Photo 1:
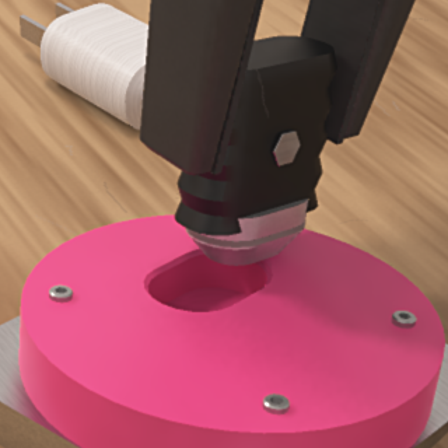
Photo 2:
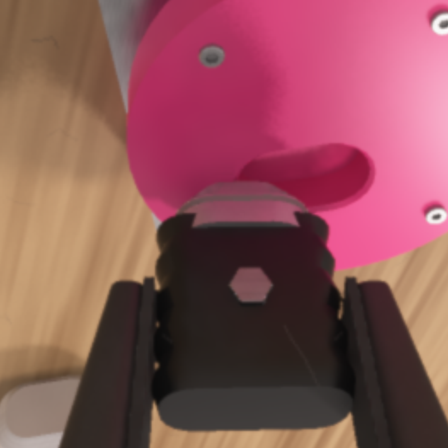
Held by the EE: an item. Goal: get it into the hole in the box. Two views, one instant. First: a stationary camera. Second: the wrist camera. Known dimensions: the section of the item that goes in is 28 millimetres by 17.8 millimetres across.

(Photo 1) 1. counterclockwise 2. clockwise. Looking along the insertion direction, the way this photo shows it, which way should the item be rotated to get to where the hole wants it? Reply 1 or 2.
1
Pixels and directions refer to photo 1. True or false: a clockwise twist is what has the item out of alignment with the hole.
True
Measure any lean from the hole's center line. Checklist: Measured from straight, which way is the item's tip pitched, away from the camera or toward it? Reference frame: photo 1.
The tip is pitched 4° toward the camera.
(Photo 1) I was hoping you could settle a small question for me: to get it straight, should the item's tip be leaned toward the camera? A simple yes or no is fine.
No
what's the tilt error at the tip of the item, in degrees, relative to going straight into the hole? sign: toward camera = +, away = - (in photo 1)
+4°
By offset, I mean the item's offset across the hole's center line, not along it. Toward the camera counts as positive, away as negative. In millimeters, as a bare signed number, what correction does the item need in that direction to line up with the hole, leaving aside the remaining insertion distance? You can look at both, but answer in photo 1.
12.5
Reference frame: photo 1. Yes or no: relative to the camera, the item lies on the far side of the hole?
Yes
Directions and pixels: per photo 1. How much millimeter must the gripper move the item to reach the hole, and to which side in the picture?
6.3 mm to the left
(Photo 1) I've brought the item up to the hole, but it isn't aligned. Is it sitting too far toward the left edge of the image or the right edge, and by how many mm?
The right edge, 6.3 mm
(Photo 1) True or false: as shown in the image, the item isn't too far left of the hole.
True
